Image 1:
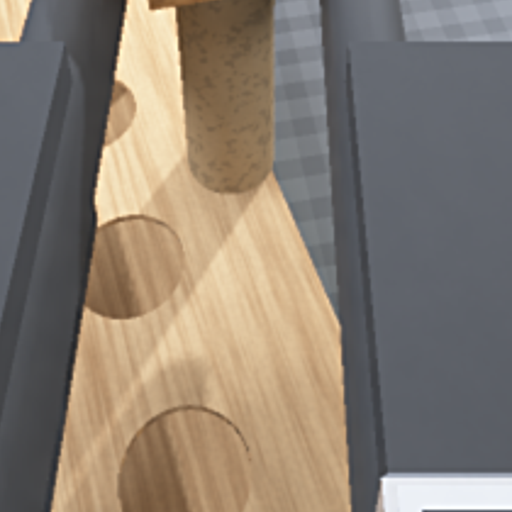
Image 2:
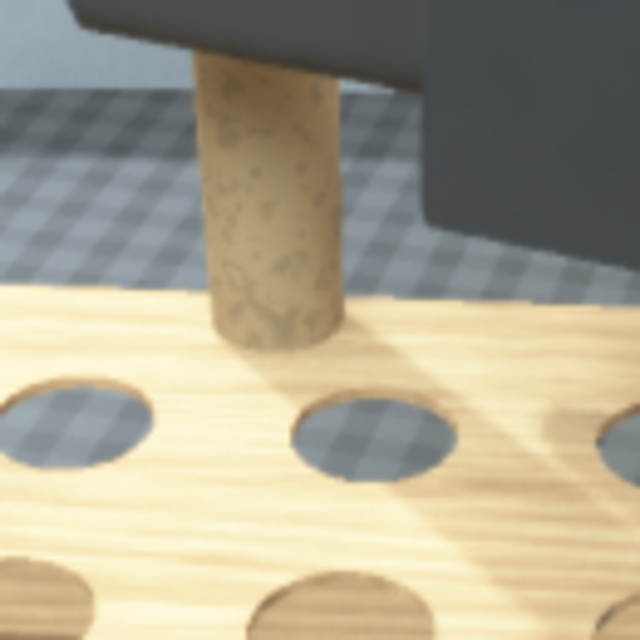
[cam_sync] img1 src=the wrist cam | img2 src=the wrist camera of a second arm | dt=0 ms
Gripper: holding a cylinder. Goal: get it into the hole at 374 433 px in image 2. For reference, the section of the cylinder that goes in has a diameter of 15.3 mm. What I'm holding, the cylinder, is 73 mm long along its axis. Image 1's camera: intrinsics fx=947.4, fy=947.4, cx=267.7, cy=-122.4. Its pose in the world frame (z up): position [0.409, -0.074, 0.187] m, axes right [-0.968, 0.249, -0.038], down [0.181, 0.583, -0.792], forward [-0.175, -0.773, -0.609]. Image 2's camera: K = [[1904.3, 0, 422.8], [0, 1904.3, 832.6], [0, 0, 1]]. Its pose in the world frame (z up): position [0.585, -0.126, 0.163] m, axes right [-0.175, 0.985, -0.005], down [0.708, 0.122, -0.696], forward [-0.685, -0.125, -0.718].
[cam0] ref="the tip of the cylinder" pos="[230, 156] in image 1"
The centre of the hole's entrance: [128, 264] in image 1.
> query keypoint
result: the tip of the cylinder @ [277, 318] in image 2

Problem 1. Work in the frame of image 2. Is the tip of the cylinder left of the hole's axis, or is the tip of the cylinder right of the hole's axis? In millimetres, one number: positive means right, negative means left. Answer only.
-10
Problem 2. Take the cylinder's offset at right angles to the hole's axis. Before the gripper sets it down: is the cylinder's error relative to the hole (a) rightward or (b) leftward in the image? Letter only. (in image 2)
b
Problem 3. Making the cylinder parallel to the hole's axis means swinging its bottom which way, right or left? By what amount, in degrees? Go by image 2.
right, 1 degree
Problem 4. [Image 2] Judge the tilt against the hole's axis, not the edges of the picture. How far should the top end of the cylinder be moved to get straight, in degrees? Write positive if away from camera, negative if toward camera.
-2°
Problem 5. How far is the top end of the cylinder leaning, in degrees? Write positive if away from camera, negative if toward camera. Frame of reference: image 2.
+2°
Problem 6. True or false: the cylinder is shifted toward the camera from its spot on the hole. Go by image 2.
False
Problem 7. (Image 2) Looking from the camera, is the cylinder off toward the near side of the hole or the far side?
Far side
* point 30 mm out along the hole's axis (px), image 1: [101, 149]
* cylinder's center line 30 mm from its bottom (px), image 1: [226, 39]
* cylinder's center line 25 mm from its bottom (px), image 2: [267, 104]
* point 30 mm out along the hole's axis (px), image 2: [366, 168]
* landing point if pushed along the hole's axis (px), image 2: [277, 321]
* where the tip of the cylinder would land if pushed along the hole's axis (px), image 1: [231, 157]
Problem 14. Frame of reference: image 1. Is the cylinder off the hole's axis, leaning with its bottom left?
yes
